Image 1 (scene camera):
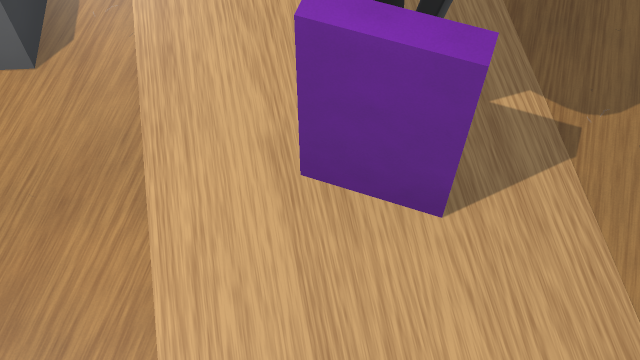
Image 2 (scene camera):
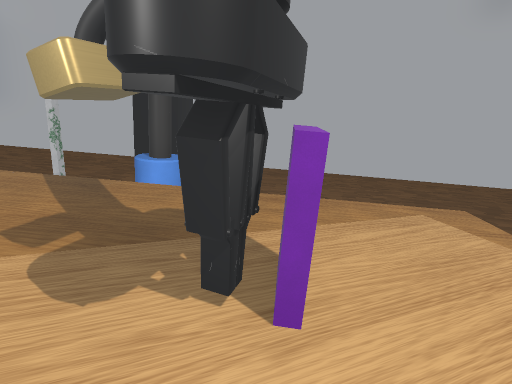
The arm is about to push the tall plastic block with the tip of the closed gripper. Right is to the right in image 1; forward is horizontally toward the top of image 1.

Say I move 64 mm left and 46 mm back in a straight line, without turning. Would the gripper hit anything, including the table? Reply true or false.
true
